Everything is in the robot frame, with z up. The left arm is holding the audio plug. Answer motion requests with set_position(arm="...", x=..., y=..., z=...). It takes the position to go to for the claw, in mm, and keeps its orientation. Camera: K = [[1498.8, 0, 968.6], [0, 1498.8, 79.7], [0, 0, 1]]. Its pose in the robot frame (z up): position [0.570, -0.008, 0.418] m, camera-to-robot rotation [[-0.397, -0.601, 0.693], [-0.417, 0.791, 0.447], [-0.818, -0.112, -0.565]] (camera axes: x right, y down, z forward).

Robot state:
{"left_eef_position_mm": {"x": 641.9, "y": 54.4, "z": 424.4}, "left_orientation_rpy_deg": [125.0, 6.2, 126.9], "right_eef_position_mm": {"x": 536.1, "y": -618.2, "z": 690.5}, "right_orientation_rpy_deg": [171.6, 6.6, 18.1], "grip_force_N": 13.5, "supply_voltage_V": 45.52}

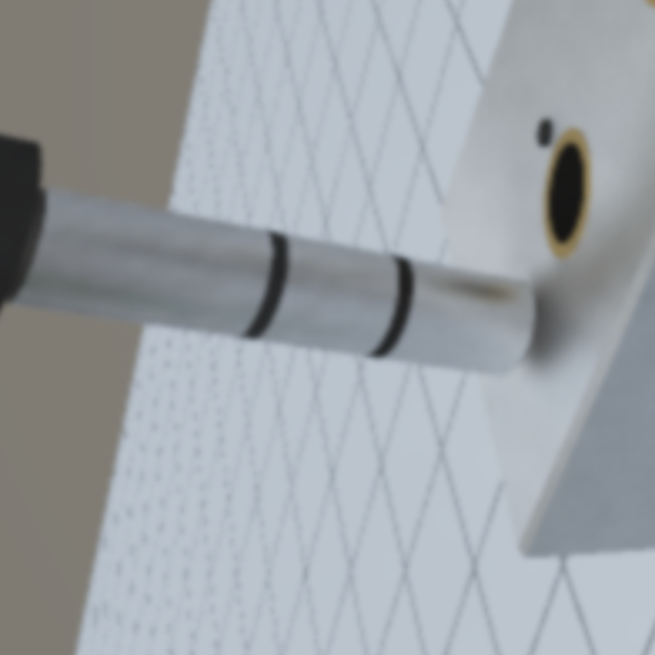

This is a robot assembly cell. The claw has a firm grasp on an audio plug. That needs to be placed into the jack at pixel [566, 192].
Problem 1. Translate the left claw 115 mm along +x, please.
set_position(arm="left", x=756.9, y=54.4, z=424.4)
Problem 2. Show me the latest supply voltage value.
45.52 V
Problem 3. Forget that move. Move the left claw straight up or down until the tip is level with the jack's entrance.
set_position(arm="left", x=641.9, y=54.4, z=423.8)
